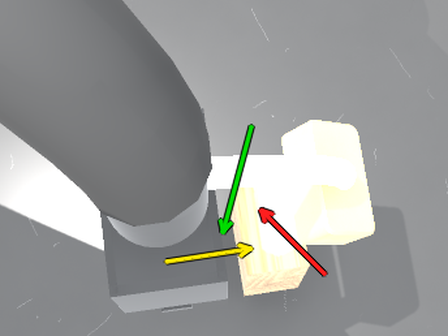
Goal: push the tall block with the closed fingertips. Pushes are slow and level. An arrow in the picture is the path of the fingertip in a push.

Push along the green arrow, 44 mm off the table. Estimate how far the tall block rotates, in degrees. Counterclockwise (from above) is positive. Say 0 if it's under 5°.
51

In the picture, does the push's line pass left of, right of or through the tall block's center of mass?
Left of it

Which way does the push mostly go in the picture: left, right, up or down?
down
